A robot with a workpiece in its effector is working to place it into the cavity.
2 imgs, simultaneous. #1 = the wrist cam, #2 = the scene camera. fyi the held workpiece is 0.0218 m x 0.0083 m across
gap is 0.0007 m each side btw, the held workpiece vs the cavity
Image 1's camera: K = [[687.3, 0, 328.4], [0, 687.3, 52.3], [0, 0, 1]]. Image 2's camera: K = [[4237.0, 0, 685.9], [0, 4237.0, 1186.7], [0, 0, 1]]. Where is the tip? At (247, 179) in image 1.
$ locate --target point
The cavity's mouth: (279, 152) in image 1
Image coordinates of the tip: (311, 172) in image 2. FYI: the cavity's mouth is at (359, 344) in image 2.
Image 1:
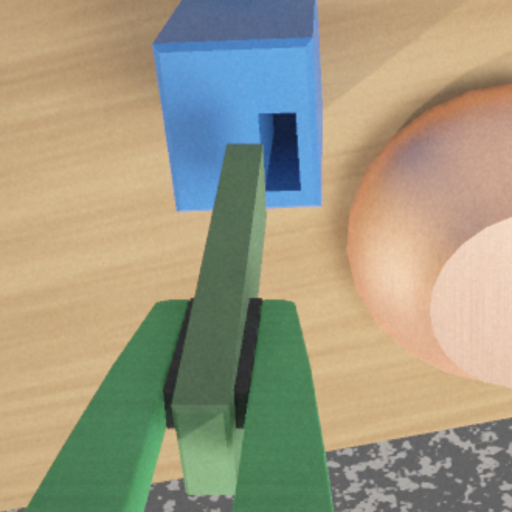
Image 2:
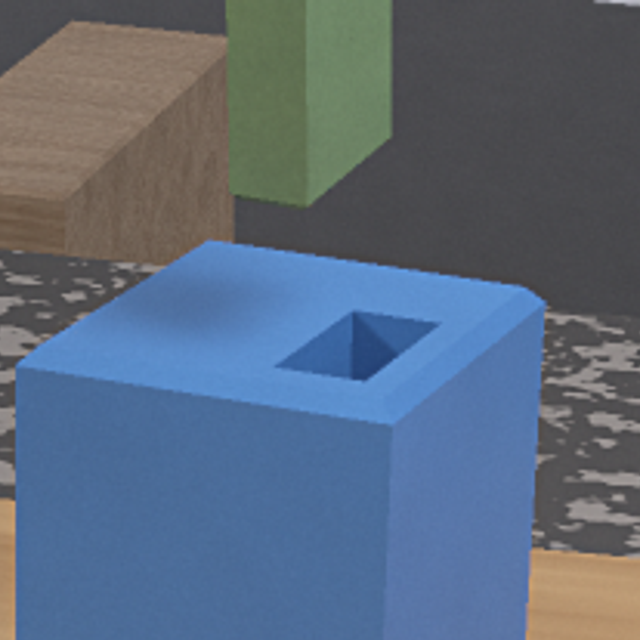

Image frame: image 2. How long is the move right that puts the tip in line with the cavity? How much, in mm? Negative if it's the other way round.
5

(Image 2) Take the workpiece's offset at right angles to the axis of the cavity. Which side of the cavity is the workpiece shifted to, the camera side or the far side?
The far side, 4 mm.

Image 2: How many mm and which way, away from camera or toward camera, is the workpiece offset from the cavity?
4 mm away from the camera.

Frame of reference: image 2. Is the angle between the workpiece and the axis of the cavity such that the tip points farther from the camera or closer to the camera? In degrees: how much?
6.1° farther

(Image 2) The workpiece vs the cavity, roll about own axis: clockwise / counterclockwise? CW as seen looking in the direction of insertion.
clockwise
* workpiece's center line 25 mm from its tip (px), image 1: (235, 256)
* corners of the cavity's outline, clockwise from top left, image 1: (257, 113), (296, 112), (301, 190), (264, 191)
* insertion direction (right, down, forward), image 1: [0.00, -0.37, 0.93]
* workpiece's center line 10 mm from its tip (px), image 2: (311, 74)
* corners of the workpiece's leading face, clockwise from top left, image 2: (239, 199), (319, 135), (381, 145), (303, 210)
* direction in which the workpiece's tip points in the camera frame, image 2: [-0.04, 0.83, 0.55]
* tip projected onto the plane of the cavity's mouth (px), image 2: (306, 329)
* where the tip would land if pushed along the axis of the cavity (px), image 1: (254, 146)
